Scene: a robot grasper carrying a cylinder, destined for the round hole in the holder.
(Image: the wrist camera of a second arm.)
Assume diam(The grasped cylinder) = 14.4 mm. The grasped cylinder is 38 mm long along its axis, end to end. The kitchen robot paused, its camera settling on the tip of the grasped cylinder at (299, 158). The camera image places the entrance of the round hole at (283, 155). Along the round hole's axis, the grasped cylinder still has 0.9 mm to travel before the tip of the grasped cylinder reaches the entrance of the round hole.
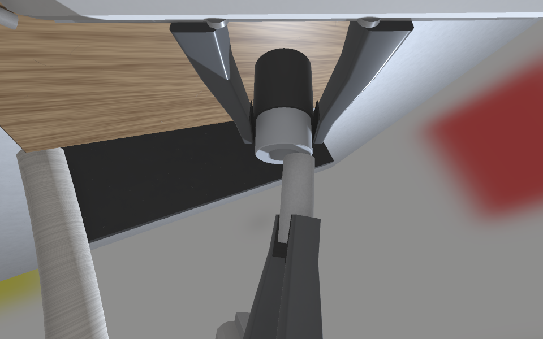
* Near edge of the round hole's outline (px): (282, 148)
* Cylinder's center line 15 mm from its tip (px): (297, 190)
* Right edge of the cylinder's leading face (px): (314, 159)
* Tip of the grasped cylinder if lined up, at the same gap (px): (283, 157)
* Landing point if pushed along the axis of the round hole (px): (299, 157)
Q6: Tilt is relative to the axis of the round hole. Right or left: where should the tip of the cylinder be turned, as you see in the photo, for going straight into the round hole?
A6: left
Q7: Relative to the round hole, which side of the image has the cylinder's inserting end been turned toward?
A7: Right
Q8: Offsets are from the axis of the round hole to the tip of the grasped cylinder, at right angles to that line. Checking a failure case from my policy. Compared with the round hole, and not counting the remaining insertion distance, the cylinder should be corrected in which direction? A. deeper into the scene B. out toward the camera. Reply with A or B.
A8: B
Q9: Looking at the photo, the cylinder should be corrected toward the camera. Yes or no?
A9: Yes
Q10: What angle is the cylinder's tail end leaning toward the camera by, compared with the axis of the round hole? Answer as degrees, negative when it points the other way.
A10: 1
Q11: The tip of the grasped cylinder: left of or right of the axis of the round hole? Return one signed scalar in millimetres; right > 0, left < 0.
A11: 7.1
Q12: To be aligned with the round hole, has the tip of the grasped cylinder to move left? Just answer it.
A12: Yes
